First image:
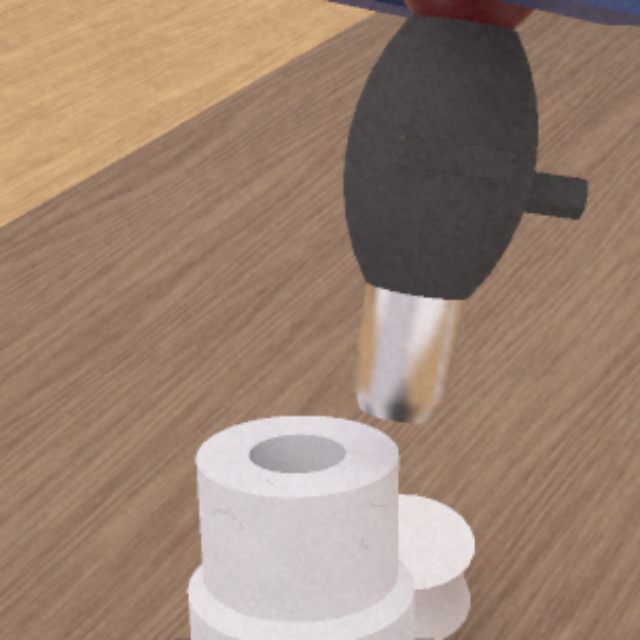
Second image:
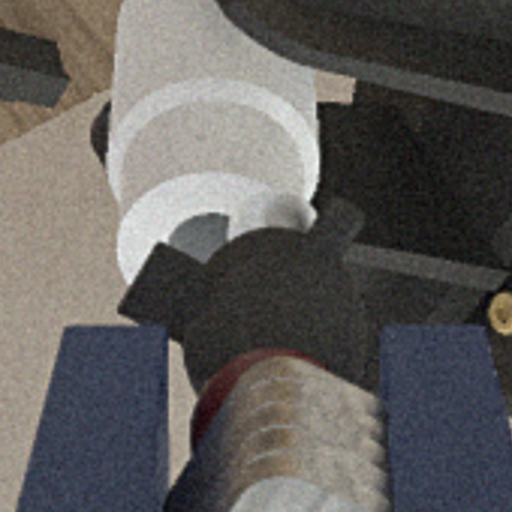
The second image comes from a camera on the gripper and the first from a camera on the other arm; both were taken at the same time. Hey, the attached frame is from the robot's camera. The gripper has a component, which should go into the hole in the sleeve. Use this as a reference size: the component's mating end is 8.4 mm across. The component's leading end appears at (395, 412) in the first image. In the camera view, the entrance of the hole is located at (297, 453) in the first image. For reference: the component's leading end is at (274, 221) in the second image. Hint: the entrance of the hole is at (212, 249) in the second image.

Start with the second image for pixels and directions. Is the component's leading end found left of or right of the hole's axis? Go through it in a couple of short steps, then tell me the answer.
Tip at (274, 221), hole at (212, 249)
Gap along the axis ≈ 4.3 mm
Pushed straight in, it lands at (273, 193)
Its miss has a component of 61.6 px right
Scale that way ≈ 10.79 px/mm
Offset = 61.6 / 10.79 = 5.7 mm
So: Right

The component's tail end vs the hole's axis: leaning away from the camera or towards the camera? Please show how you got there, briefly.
If it were straight, the component would be seen about 37° from end-on
It's seen about 25° from end-on
Its tail end leans 37 - 25 = 12° towards the camera, so its tip points away from the camera
So: Towards

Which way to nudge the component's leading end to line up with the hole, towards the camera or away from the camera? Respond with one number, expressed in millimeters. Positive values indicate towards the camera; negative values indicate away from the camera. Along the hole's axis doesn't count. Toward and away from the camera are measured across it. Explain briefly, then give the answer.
The second image: tip at (274, 221), hole at (212, 249)
The first image: tip at (395, 412), hole at (297, 453)
Let g be the gap along the axis, d the offset away from the second image's camera, and s the offset to the right in the second image
s ≈ 5.7 mm
In the second image it looks -2.6 mm out along the axis: 0.61 g + 0.79 d - 0.02 s = -2.6
In the first image it looks 3.3 mm out along the axis: 0.92 g - 0.2 d - 0.35 s = 3.3
Solving: g = 4.3 mm, d = -6.5 mm
So: -6.5

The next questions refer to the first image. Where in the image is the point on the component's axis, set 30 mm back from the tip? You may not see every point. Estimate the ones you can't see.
(458, 51)

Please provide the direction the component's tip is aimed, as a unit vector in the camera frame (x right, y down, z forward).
[-0.14, 0.96, 0.25]

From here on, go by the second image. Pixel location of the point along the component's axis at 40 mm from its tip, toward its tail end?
(274, 451)

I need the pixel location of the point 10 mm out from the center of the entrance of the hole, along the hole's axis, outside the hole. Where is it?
(211, 318)

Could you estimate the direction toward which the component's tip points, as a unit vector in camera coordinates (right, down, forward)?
[0.00, -0.31, 0.95]

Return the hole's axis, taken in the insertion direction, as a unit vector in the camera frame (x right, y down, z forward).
[-0.02, -0.50, 0.87]

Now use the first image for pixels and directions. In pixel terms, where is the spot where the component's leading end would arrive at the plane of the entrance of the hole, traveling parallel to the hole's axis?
(395, 458)

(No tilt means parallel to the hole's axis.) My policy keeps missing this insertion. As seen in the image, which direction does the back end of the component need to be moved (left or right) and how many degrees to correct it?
Left, 9 degrees

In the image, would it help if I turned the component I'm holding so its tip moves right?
Yes

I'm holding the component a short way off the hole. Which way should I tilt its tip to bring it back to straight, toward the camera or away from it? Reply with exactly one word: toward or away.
away

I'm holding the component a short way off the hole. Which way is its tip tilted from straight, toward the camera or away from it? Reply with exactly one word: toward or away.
toward
